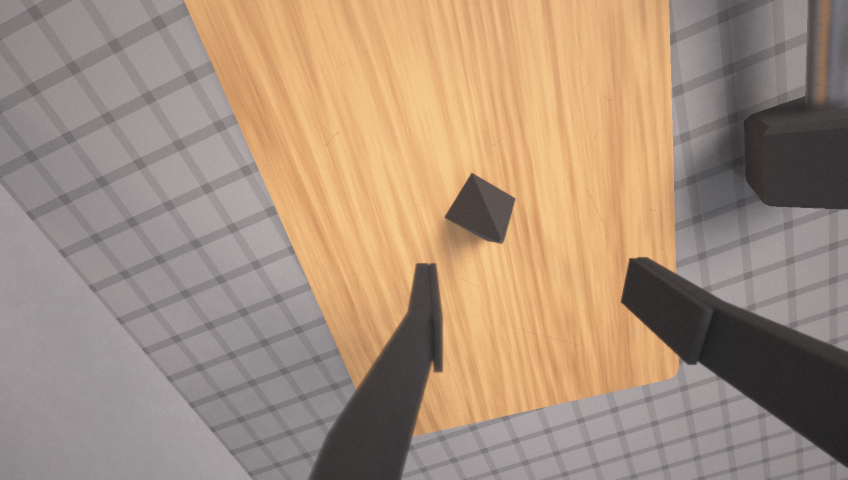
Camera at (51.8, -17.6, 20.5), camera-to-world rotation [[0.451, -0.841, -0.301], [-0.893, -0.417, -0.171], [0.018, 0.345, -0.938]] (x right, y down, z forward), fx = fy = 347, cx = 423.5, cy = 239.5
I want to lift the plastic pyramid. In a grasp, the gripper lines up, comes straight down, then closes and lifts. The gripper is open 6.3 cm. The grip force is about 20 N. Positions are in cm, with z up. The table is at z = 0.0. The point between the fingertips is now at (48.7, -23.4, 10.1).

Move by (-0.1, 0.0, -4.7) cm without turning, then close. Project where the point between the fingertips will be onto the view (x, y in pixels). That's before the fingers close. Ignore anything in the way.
(497, 237)

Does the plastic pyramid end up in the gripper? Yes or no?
Yes

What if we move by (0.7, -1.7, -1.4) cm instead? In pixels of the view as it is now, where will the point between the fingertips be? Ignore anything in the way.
(566, 266)

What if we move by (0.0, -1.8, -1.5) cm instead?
(558, 283)
